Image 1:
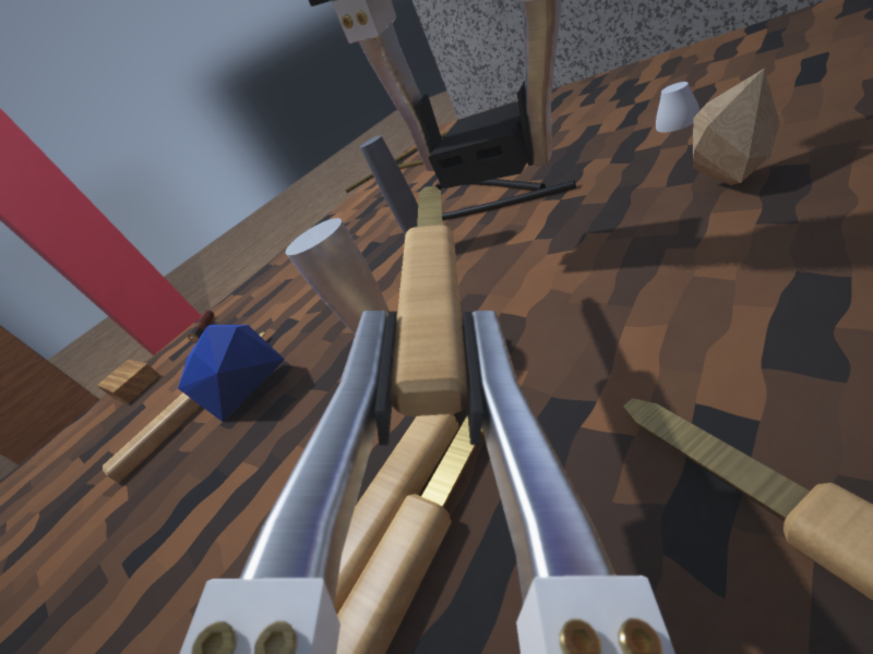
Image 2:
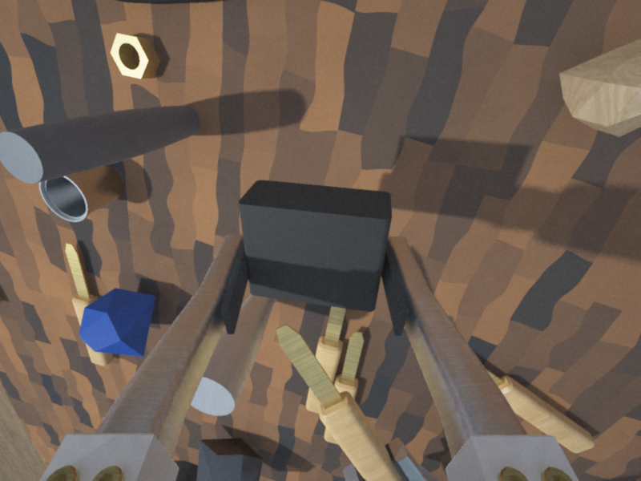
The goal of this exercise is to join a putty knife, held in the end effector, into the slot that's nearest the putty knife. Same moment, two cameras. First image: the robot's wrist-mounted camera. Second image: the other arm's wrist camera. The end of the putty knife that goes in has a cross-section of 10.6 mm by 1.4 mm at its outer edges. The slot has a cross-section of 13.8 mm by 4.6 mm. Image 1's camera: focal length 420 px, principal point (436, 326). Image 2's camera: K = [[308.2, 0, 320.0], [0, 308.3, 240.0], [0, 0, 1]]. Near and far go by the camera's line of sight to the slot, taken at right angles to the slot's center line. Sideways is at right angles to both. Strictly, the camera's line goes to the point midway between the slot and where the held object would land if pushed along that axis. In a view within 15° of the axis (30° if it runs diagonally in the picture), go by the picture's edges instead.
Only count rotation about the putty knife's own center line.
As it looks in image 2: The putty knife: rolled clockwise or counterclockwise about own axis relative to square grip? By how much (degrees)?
6° clockwise

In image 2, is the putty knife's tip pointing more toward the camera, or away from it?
toward

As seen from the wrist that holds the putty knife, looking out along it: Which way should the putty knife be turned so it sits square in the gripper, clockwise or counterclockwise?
clockwise

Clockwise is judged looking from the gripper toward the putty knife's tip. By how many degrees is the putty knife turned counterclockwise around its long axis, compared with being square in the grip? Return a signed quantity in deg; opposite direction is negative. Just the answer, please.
6

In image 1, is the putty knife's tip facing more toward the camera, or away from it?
away
